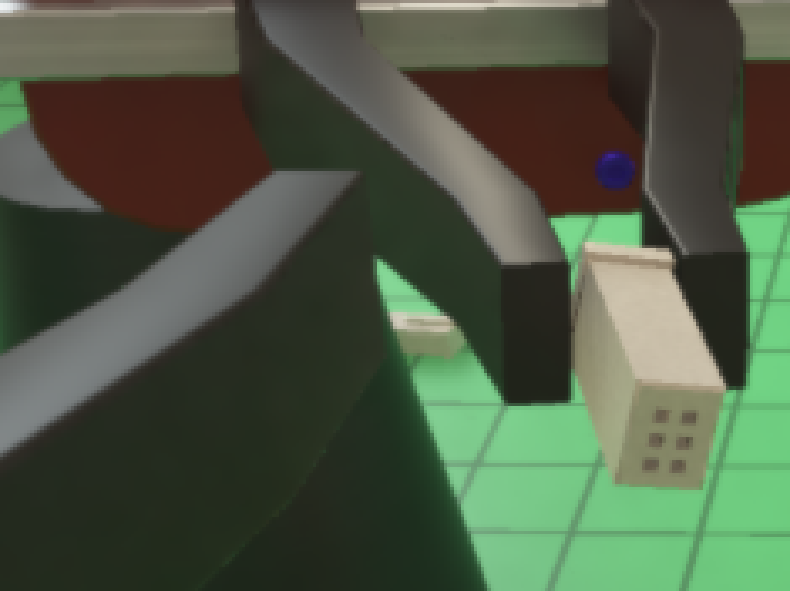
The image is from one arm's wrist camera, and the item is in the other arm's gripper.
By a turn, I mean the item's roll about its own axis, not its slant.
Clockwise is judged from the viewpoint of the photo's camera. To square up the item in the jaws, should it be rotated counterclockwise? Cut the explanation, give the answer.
Yes

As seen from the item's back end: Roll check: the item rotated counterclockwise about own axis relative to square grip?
Yes

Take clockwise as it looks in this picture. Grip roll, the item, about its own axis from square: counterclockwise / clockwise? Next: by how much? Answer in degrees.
10° clockwise

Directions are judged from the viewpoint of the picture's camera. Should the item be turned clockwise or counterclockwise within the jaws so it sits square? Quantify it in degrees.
10° counterclockwise
